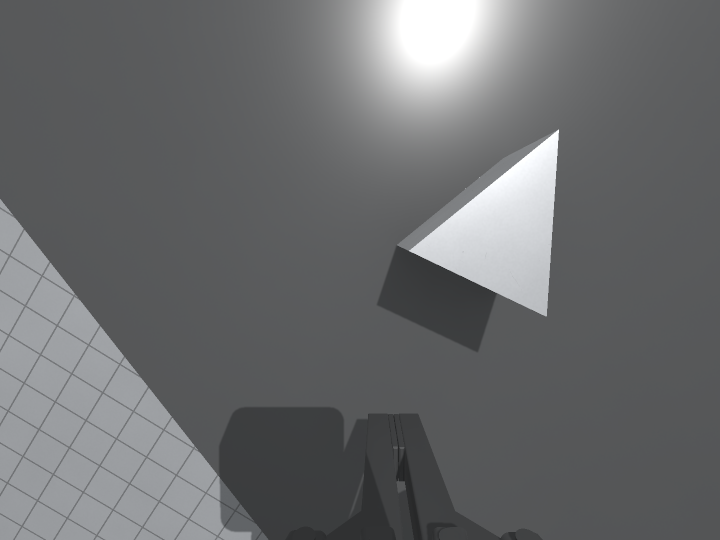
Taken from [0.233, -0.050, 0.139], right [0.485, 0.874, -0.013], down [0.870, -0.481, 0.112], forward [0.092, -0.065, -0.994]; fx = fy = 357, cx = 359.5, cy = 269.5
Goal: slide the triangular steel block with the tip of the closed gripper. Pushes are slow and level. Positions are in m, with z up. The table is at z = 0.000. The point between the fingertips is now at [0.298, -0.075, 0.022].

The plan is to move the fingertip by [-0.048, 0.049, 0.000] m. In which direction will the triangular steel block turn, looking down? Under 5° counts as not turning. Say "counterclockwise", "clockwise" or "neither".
clockwise

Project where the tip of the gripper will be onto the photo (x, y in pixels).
[454, 238]

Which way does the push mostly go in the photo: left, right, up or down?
up

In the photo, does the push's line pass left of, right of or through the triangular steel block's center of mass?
Left of it
